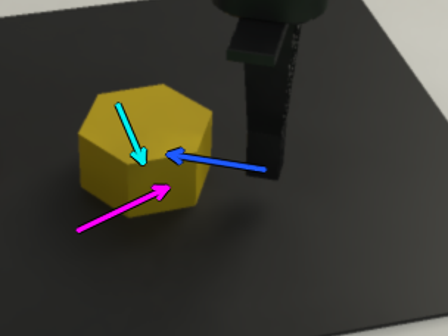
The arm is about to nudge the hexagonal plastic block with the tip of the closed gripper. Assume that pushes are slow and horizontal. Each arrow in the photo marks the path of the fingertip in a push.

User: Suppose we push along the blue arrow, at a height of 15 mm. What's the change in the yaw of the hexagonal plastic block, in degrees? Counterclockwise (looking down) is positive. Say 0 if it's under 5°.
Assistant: 0
